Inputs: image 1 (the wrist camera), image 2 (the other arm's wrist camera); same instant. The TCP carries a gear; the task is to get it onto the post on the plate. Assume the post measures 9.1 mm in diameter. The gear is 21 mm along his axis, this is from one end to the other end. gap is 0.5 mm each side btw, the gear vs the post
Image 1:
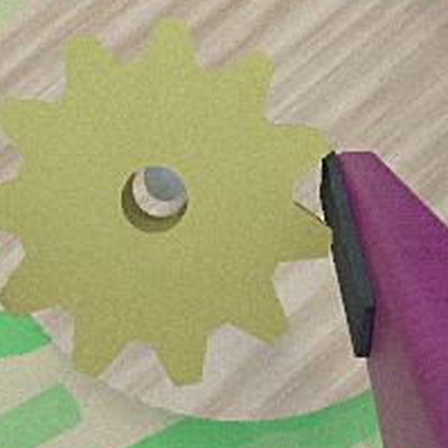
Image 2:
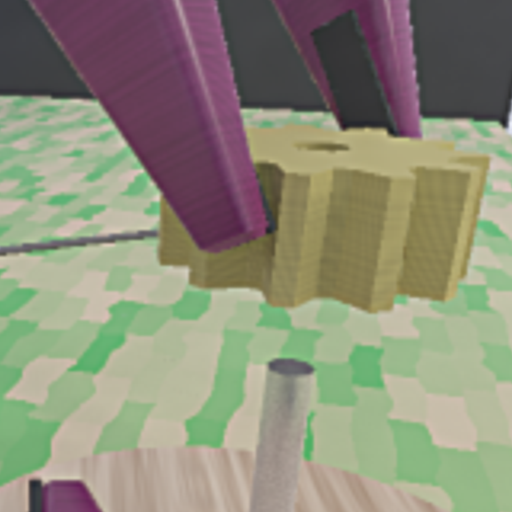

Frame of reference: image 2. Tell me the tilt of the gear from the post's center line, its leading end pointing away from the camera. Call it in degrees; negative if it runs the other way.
0.0
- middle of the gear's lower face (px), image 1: [161, 187]
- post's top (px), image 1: [166, 178]
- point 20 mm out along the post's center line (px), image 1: [161, 187]
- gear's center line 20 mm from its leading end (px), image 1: [154, 198]
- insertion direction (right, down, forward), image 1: [0.00, 0.08, 1.00]
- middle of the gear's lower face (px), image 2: [305, 262]
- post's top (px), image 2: [290, 367]
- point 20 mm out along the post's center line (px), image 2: [303, 268]
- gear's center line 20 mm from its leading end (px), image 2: [319, 153]
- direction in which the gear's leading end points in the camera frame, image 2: [-0.01, 0.92, 0.40]
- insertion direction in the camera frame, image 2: [-0.02, 0.92, 0.40]
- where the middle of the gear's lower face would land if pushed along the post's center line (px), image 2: [290, 367]
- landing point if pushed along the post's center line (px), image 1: [166, 178]
